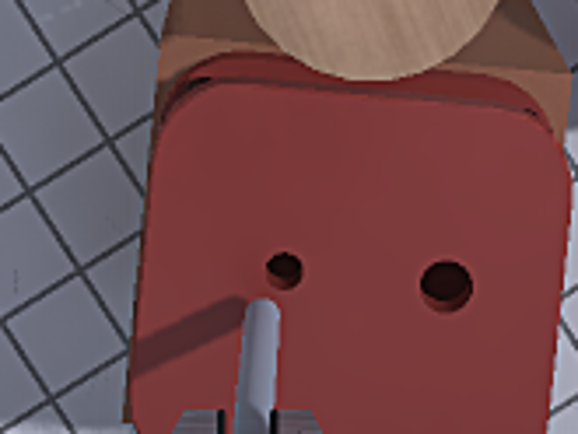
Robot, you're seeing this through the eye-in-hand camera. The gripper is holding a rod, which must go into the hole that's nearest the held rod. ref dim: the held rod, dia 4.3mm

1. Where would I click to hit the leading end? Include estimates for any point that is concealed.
x=262, y=312
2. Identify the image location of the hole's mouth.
x=284, y=271
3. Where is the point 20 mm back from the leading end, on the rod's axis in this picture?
x=254, y=408
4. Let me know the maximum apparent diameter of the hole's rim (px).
38 px
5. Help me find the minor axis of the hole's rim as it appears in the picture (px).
37 px
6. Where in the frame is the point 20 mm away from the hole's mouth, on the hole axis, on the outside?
x=284, y=356
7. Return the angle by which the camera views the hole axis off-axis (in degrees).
26°
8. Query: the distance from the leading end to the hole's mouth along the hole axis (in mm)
4 mm
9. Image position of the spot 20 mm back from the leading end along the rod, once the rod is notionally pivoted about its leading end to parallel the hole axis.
x=259, y=404
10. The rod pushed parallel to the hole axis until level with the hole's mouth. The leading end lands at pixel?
x=262, y=298
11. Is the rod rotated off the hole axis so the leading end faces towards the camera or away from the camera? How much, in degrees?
towards, 1°
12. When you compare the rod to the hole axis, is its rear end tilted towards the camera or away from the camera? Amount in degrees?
away, 1°
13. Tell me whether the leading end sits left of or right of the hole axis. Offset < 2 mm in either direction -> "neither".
left
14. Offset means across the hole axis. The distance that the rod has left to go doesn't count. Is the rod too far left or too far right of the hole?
left
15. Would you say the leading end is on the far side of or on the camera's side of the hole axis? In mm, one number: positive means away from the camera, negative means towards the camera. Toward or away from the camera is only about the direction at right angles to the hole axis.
+4
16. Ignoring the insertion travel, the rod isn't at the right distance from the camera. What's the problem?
It's too far from the camera.
